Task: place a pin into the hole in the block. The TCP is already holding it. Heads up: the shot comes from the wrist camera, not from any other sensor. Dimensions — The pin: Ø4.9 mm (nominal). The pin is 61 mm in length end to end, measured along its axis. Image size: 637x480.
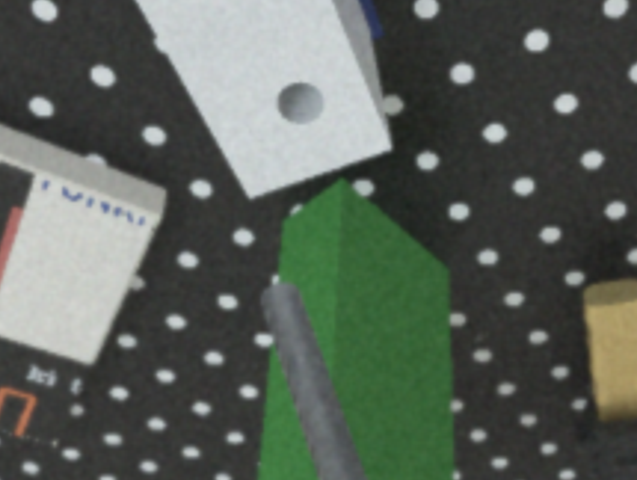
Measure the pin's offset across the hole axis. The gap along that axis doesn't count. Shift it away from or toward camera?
Toward
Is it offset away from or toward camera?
Away
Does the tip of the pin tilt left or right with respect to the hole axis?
Left
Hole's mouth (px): [300, 103]
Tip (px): [280, 297]
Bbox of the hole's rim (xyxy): [276, 82, 324, 124]
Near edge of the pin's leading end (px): [278, 283]
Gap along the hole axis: 37.7 mm
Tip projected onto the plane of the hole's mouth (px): [265, 113]
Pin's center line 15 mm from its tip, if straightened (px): [287, 390]
